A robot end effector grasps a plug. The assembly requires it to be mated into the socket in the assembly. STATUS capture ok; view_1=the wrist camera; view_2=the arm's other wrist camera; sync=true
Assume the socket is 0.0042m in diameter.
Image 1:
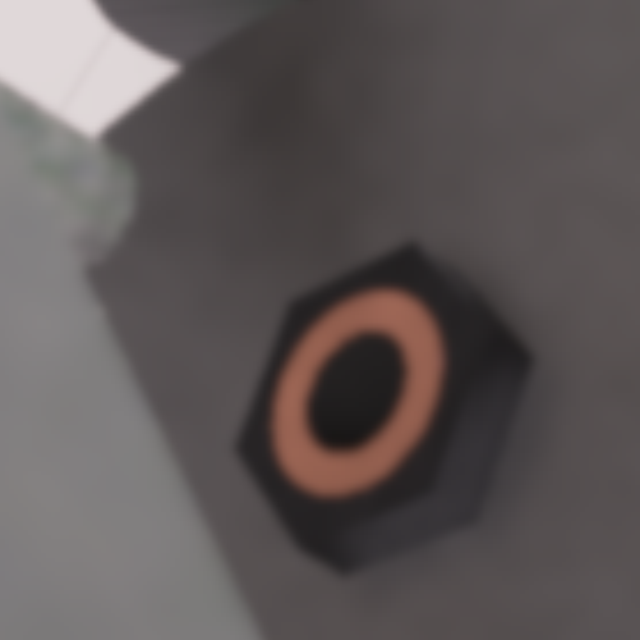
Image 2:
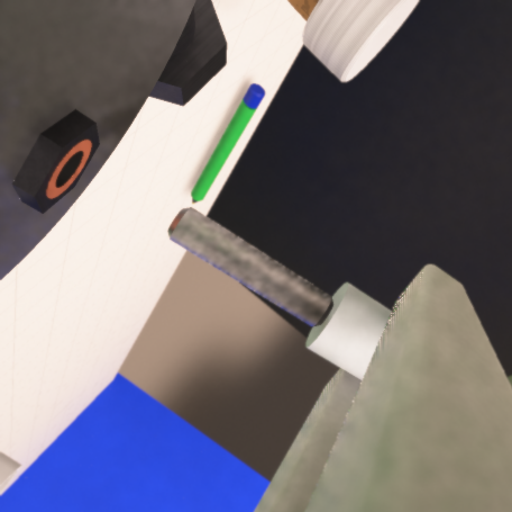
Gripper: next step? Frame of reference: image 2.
Shift the plug 0.1 cm down in the image and 0.1 cm closer to the camera. Then guide it straight in.
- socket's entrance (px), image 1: (356, 391)
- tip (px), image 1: (102, 221)
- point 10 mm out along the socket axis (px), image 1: (118, 245)
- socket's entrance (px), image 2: (69, 169)
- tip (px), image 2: (175, 219)
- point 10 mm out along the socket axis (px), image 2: (168, 230)
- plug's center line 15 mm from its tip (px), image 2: (303, 299)
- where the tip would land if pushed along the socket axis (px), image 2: (79, 160)
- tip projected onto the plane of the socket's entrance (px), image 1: (332, 363)
